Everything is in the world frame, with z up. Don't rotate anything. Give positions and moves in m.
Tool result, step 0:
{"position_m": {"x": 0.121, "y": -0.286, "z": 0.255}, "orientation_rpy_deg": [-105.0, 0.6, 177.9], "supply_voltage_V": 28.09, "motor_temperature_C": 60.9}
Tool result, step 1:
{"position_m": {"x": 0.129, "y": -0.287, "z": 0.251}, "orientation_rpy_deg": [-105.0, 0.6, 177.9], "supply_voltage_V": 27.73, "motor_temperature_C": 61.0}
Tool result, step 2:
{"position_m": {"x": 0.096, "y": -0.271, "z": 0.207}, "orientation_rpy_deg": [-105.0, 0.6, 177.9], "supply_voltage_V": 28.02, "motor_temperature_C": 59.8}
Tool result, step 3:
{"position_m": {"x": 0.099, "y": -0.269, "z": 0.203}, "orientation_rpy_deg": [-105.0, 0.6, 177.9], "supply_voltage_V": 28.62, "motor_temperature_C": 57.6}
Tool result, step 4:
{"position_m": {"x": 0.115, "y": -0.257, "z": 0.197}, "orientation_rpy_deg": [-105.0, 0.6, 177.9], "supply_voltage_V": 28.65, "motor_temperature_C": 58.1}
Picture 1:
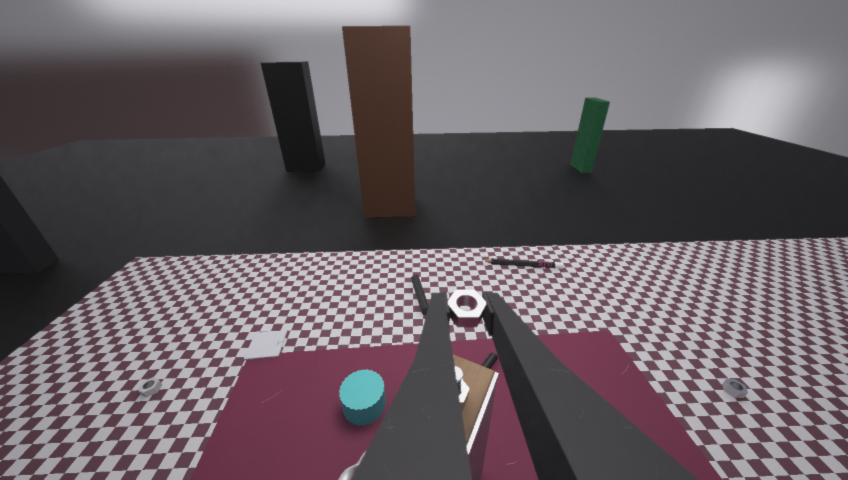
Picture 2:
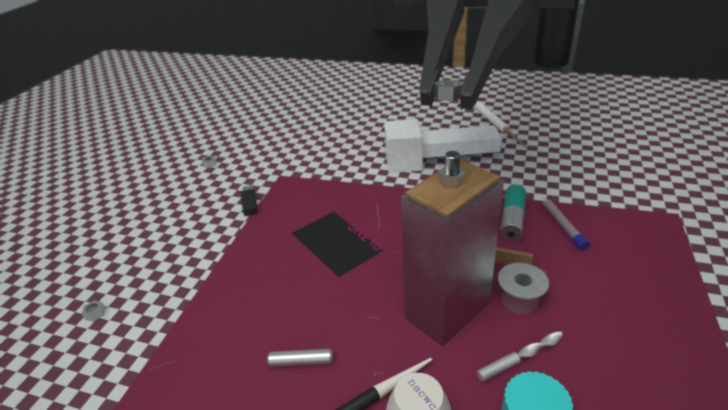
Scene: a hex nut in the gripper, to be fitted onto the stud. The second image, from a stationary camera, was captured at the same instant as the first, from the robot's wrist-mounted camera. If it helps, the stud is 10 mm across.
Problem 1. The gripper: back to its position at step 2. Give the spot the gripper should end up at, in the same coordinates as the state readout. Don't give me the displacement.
{"x": 0.096, "y": -0.271, "z": 0.207}

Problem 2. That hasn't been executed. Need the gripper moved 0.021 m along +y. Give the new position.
{"x": 0.115, "y": -0.236, "z": 0.197}
